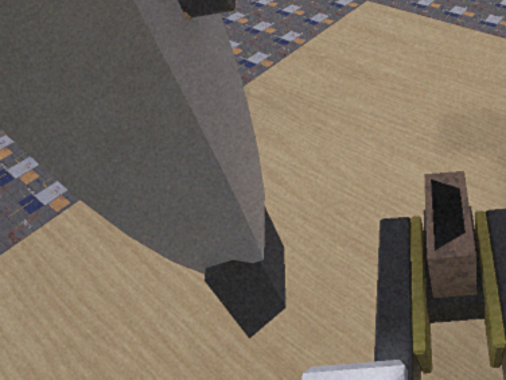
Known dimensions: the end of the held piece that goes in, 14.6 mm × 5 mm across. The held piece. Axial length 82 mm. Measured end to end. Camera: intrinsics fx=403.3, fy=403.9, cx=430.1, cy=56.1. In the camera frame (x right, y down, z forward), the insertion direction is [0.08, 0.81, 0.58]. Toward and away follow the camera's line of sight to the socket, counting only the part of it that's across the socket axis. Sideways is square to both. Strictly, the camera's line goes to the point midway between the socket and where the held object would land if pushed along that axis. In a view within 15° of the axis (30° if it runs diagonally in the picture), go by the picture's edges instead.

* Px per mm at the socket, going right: 4.8
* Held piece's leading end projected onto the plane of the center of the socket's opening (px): (290, 316)
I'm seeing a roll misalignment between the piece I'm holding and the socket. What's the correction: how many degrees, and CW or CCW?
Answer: 15° CW
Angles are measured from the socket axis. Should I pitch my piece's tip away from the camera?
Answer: No.
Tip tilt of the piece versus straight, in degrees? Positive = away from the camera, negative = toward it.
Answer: +2°
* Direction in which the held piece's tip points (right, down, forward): [0.03, 0.80, 0.60]
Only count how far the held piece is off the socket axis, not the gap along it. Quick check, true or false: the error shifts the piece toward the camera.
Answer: True
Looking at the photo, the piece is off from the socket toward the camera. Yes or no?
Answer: Yes
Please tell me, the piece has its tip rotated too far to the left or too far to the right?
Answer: Too far to the left.
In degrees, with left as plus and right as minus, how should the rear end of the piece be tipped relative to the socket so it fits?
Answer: +2°
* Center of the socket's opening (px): (447, 210)
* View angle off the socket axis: 34°
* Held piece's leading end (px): (269, 282)
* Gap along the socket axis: 12.0 mm
